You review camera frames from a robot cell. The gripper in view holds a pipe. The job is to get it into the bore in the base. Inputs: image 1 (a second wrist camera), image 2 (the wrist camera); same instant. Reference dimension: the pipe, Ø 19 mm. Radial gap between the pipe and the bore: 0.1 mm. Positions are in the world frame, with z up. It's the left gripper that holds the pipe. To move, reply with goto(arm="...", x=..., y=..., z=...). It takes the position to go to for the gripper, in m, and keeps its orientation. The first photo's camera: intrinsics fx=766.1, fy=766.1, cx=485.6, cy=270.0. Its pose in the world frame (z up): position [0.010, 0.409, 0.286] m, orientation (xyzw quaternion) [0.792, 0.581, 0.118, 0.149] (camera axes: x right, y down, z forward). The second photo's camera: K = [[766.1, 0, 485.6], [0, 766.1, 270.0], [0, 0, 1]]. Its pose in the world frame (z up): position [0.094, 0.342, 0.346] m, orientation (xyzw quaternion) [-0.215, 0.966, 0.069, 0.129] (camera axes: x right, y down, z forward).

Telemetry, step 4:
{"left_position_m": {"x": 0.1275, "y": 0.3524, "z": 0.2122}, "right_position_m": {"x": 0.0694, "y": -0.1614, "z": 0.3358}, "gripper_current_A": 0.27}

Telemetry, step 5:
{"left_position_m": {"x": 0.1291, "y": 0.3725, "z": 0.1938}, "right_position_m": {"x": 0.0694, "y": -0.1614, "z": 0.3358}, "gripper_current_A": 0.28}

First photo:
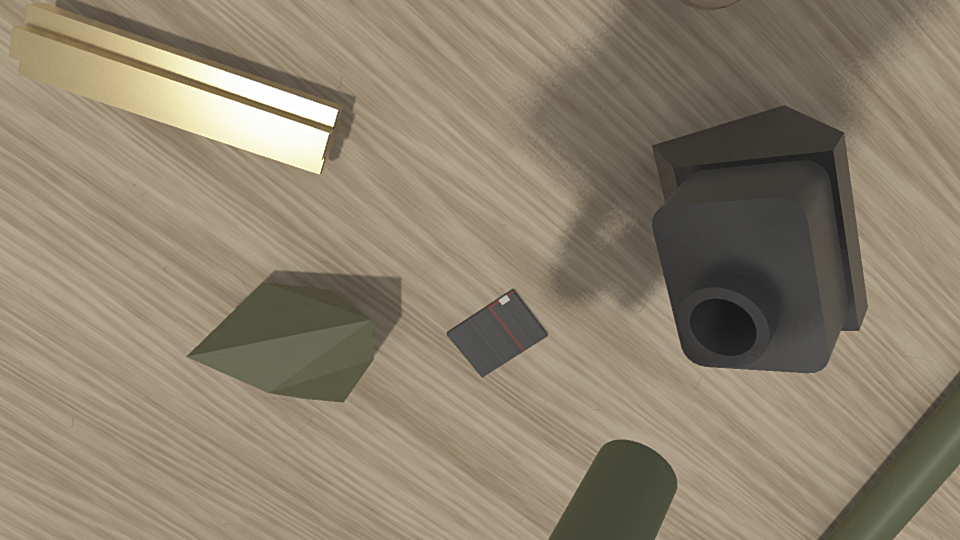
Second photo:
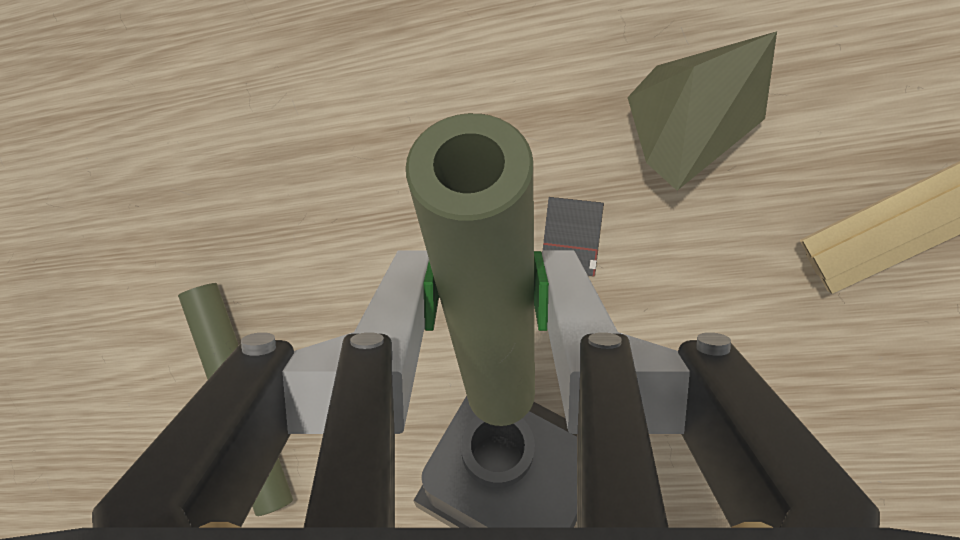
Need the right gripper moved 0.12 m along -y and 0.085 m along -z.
goto(arm="right", x=0.0694, y=-0.2814, z=0.2508)
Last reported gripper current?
0.28 A
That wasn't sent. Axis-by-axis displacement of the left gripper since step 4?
{"x": 0.0016, "y": 0.0201, "z": -0.0184}
